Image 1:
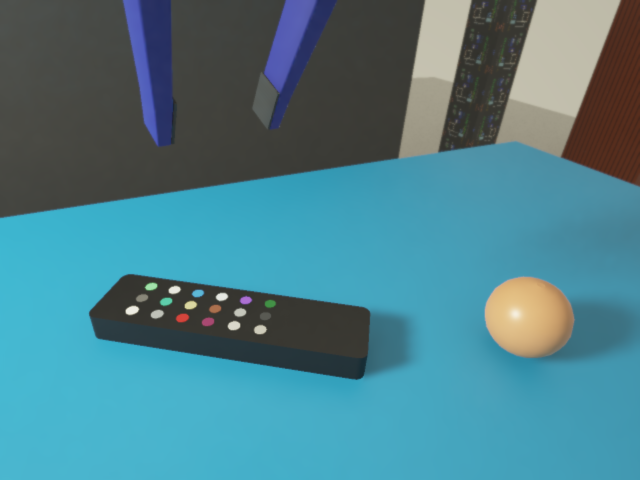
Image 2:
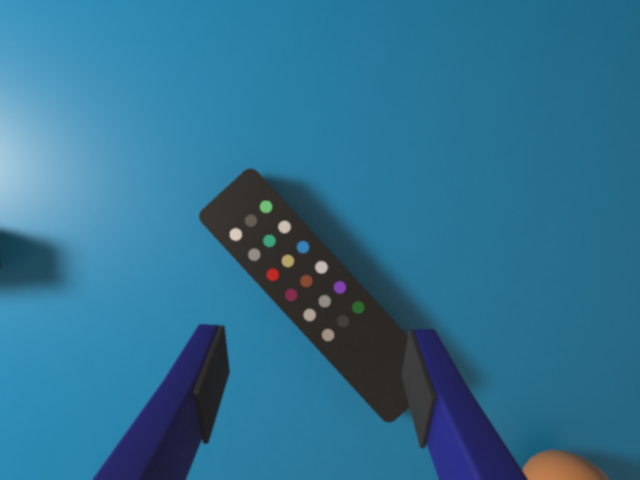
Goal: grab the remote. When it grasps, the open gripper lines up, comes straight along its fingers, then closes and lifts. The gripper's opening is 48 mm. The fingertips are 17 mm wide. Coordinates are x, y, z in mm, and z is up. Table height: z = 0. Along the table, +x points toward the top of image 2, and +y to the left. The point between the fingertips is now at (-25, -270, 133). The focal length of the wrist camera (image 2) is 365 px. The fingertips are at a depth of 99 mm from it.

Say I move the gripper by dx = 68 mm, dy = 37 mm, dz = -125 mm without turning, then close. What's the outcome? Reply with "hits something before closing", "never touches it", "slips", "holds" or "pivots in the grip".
slips

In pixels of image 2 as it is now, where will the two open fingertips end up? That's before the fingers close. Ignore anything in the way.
(217, 174) and (295, 176)
